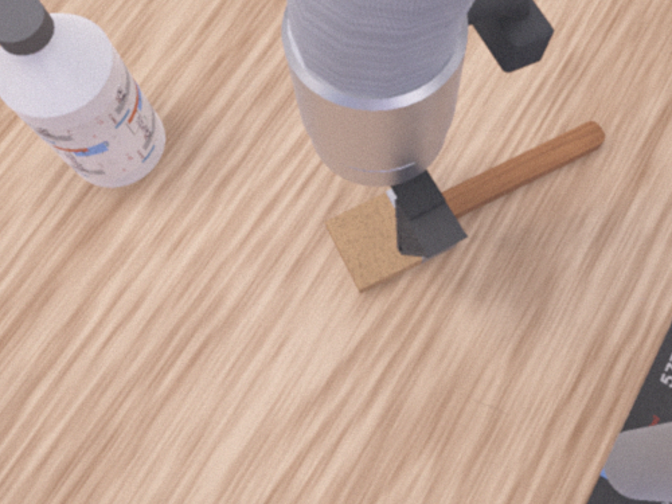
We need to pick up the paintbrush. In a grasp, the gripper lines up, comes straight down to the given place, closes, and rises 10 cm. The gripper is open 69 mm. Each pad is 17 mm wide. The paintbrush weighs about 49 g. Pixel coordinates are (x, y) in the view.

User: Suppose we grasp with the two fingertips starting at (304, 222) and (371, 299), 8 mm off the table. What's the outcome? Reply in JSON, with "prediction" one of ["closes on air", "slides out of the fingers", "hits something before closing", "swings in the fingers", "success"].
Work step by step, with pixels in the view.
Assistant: Way in: clear.
The fingers overlap it by 4 mm from their tips.
They meet a corner or a slope.
That's too steep for friction to hold.
Answer: {"prediction": "slides out of the fingers"}
